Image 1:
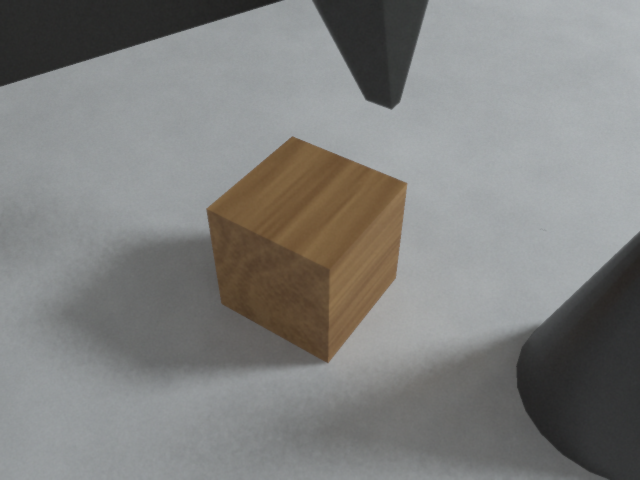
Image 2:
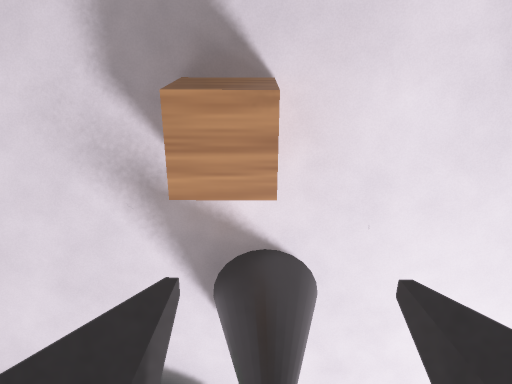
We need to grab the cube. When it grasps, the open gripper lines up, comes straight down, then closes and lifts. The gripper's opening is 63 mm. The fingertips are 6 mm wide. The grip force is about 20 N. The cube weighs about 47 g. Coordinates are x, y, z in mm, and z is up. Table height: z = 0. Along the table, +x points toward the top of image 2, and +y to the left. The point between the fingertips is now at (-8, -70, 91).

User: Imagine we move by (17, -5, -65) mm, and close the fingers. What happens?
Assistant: A finger hits the cube on the way in.
